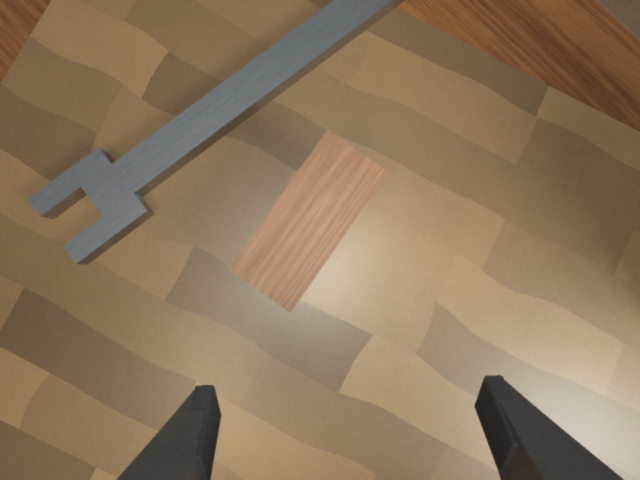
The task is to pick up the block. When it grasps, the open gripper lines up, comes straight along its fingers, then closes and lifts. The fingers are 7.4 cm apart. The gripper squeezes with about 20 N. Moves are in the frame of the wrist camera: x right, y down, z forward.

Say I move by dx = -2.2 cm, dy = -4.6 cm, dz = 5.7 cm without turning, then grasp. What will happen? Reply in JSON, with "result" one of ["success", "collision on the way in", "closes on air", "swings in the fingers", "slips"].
{"result": "success"}

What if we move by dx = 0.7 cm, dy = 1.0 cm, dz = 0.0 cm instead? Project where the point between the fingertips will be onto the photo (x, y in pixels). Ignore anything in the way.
(372, 430)
